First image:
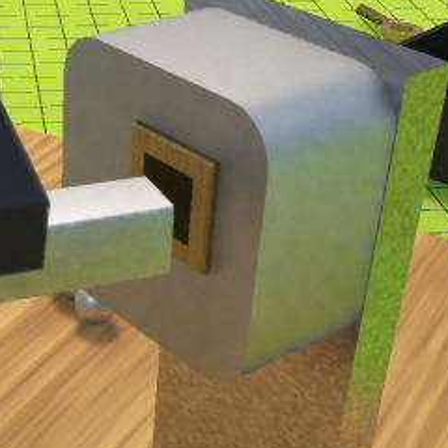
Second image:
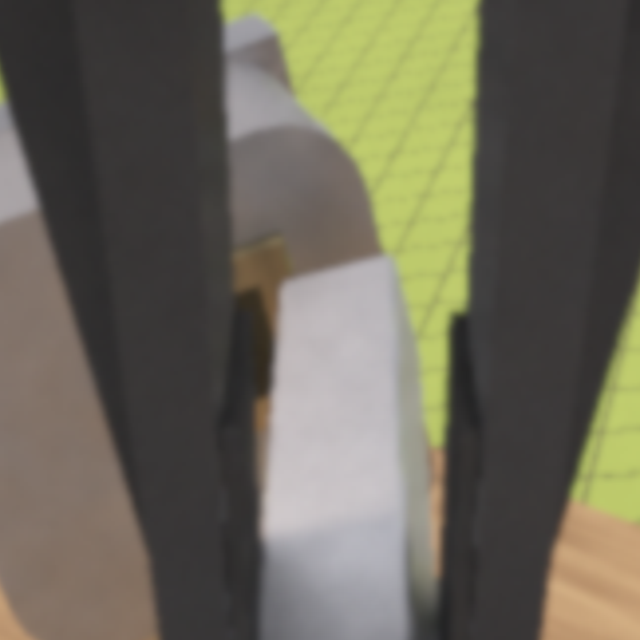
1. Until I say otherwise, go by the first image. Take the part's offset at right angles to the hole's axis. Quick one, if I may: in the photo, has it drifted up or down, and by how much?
Down, 2.9 mm
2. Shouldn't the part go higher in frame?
Yes
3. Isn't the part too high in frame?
No
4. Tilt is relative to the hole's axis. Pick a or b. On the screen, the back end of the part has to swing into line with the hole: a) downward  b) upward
a
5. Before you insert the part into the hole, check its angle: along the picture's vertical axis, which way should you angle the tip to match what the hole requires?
Up
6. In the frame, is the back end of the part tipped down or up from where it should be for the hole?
up
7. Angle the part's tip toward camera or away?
away
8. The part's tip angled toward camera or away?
toward
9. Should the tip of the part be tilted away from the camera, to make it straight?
Yes
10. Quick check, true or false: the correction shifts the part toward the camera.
False
